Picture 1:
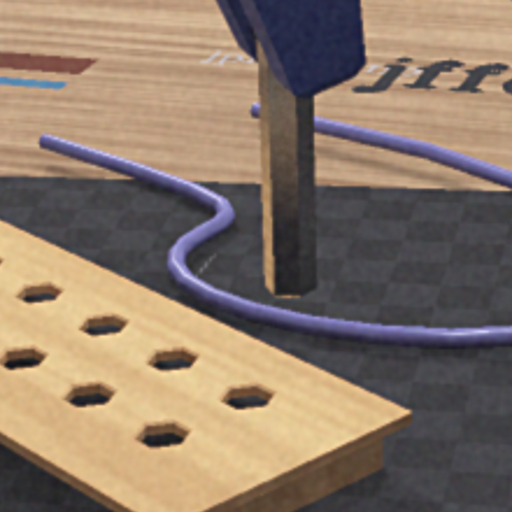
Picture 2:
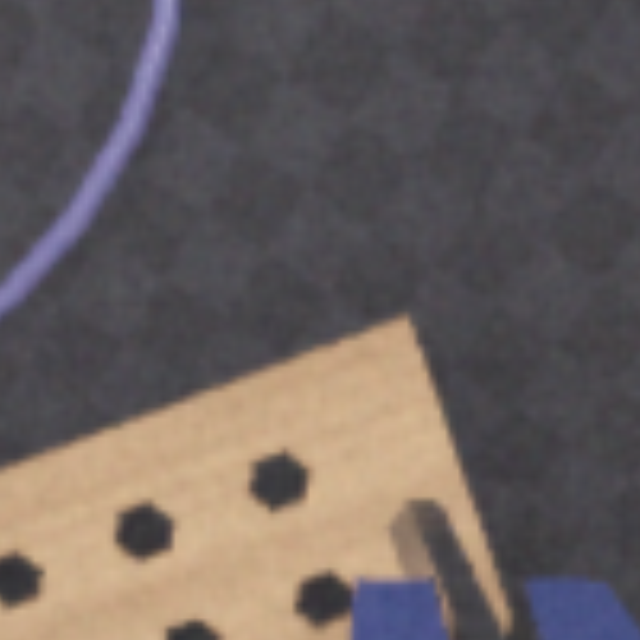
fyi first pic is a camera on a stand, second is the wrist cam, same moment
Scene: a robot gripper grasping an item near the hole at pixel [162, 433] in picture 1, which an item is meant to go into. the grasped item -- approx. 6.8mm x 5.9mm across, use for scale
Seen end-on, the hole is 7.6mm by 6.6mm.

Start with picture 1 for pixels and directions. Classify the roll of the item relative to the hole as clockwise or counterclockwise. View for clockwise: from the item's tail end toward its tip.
clockwise
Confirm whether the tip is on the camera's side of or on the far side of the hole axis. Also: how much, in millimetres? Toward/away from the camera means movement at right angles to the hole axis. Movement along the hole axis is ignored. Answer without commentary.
2 mm to the camera's side
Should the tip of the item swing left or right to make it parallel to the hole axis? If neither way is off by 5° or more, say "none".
none
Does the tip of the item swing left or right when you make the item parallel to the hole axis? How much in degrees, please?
0°
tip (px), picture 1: (291, 289)
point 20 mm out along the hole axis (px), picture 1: (154, 301)
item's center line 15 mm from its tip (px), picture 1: (288, 181)
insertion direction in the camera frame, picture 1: [0.09, 0.87, 0.49]
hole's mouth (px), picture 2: (325, 601)
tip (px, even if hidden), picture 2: (420, 527)
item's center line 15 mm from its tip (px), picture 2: (442, 579)
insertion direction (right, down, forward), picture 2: [0.02, -0.37, 0.93]
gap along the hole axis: 22 mm
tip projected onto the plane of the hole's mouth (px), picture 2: (395, 465)
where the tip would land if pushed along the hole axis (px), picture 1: (294, 434)
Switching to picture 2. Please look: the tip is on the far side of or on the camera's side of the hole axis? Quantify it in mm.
13 mm to the camera's side
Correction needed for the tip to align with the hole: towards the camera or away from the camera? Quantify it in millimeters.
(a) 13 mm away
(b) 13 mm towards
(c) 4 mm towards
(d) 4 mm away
a
